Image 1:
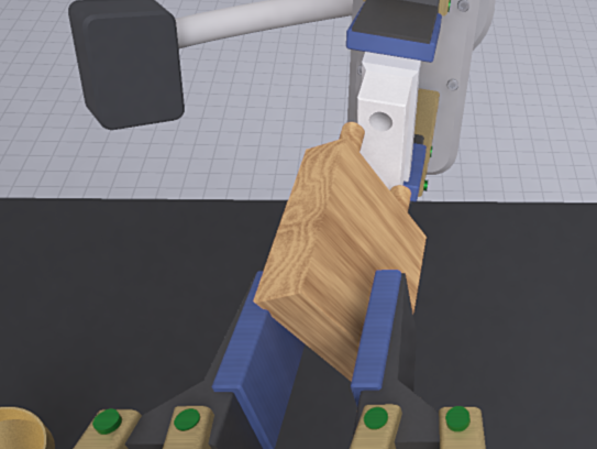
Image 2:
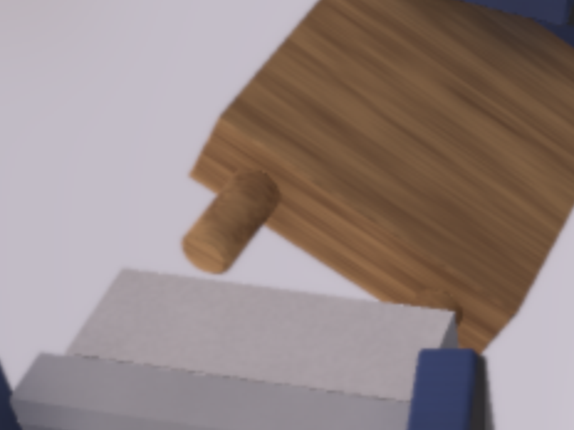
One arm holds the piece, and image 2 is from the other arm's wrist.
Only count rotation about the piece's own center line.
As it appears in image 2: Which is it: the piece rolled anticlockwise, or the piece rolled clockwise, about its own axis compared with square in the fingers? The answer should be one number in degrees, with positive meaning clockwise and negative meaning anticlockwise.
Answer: 21.0

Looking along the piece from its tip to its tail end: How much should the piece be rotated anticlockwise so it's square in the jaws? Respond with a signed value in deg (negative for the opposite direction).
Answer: 21.0
